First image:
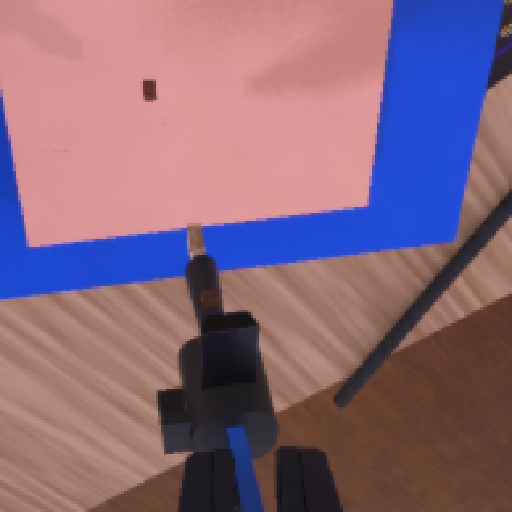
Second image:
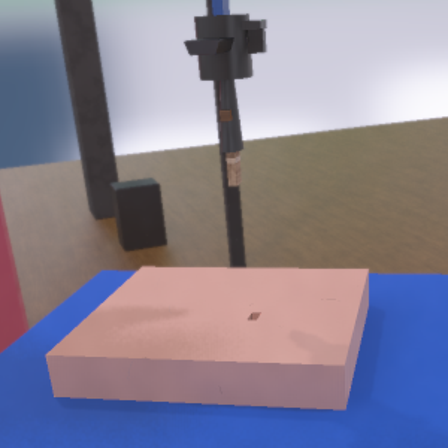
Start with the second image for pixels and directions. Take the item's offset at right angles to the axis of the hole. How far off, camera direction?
4.0 mm too far from the camera.
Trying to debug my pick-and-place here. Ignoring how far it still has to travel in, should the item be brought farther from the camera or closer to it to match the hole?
Closer
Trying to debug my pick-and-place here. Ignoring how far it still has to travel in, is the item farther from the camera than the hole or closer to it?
Farther
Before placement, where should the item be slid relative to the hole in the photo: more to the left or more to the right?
It should be slid more to the right.
